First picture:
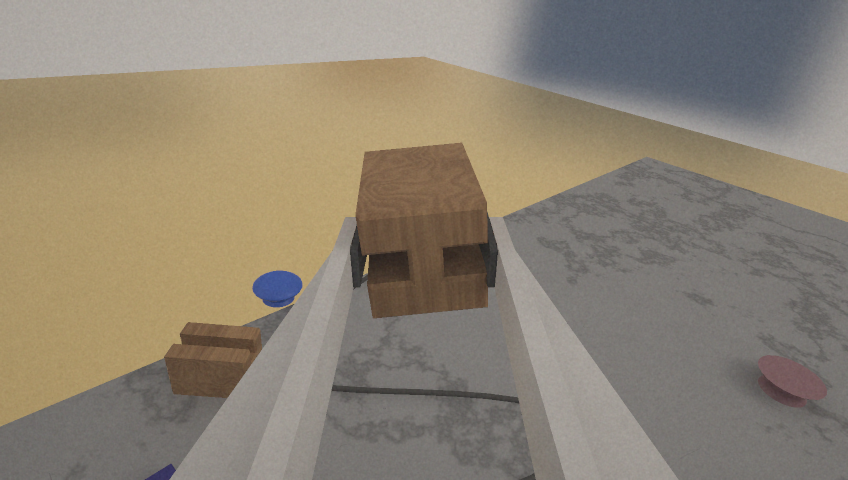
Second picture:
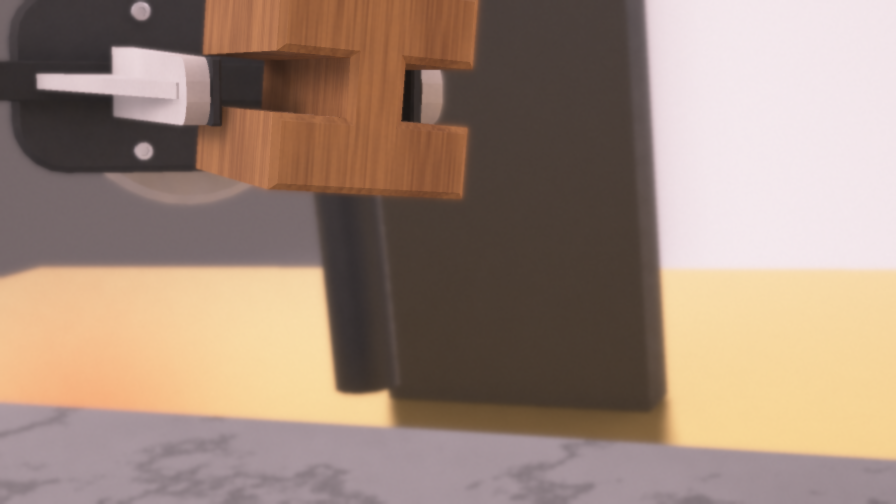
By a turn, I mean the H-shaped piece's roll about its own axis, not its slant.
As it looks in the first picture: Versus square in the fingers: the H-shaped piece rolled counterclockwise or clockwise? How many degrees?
counterclockwise, 4°
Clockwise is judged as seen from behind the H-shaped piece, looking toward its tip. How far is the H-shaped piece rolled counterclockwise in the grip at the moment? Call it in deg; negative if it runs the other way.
4
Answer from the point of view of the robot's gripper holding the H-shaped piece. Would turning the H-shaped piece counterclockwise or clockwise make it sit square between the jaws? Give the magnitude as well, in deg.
clockwise, 4°
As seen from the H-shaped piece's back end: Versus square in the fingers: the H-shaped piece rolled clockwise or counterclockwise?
counterclockwise
